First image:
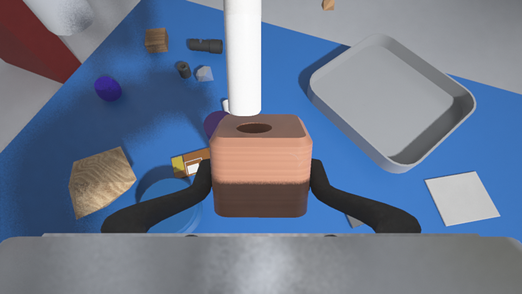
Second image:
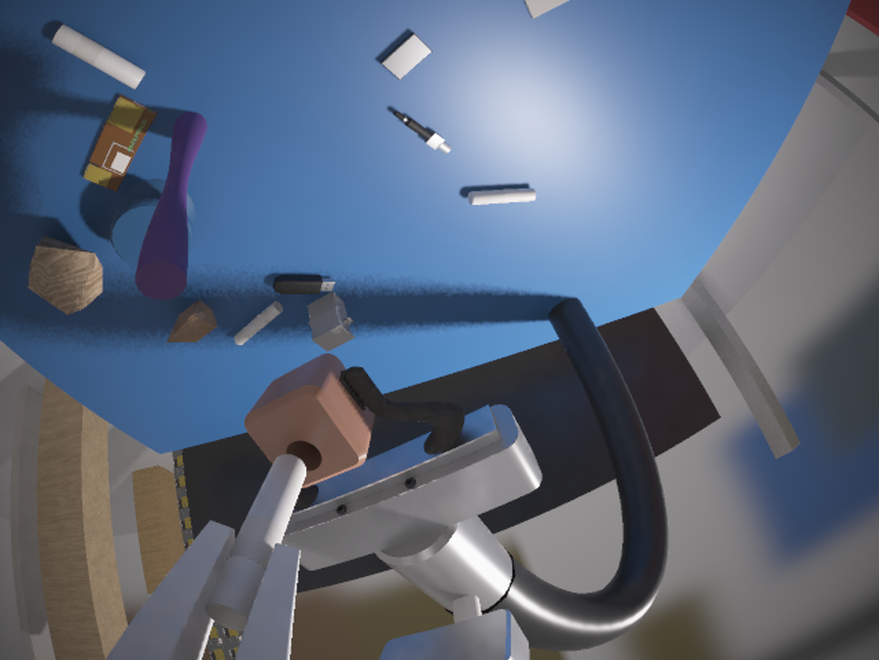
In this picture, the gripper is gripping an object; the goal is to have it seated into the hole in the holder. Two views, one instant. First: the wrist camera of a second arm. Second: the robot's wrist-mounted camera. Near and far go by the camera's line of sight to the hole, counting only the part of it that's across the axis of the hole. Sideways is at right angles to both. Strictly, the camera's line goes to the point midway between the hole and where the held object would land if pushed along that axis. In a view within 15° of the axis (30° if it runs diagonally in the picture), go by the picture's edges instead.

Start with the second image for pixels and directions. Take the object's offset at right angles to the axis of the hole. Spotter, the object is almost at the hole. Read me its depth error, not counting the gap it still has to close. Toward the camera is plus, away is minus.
-2.2 mm
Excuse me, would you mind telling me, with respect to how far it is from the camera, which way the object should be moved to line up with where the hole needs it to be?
Nearer the camera
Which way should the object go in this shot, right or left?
It should go right.
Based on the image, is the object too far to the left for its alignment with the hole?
Yes
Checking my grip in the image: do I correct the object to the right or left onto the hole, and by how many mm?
Right, 2.6 mm
